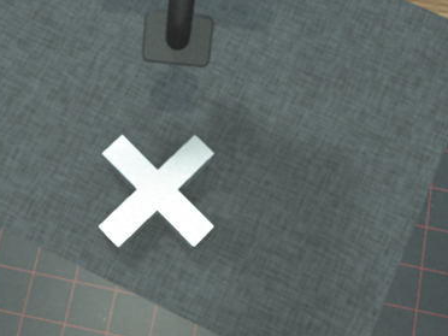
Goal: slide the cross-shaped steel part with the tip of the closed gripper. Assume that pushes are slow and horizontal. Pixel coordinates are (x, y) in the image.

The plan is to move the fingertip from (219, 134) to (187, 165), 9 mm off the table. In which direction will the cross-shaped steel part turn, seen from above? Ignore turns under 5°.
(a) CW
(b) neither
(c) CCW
b
